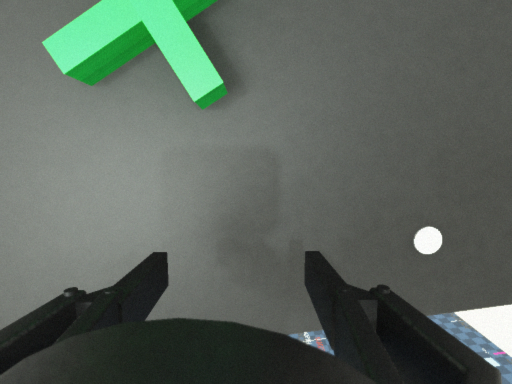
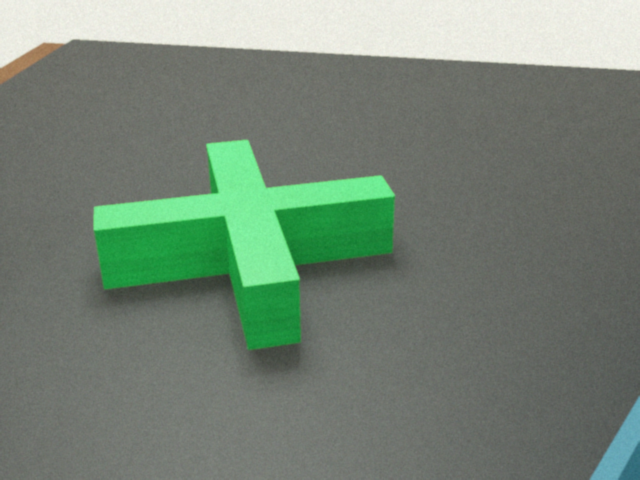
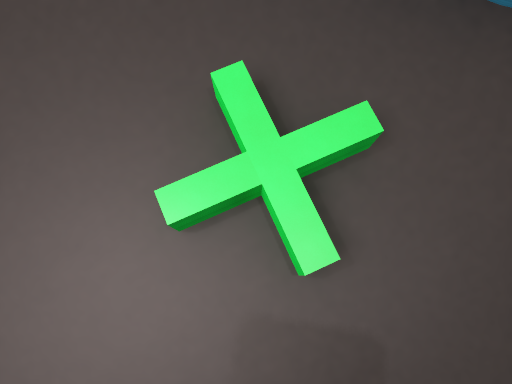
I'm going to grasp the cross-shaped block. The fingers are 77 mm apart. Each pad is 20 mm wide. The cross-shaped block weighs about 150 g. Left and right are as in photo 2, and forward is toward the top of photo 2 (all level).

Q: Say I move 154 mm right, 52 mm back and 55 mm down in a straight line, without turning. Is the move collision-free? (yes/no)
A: no
